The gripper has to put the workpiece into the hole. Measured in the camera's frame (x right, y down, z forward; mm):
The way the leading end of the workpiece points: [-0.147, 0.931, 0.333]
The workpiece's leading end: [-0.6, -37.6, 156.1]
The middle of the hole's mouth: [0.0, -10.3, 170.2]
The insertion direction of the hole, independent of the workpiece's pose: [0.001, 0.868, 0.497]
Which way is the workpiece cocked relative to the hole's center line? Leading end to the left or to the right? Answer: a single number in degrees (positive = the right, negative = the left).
-9
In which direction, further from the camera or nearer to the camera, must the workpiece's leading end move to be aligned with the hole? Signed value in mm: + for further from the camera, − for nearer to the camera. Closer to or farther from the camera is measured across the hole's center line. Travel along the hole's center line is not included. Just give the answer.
-1.3
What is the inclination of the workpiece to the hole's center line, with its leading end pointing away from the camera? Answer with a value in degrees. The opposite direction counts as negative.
-10
